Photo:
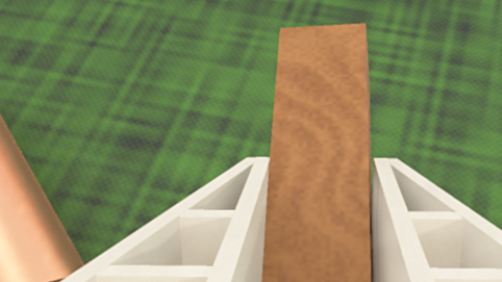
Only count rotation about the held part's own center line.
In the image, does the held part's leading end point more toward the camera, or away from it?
away
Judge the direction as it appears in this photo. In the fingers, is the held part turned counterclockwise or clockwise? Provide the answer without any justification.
counterclockwise
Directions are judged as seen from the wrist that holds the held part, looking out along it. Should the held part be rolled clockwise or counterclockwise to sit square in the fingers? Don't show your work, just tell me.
clockwise
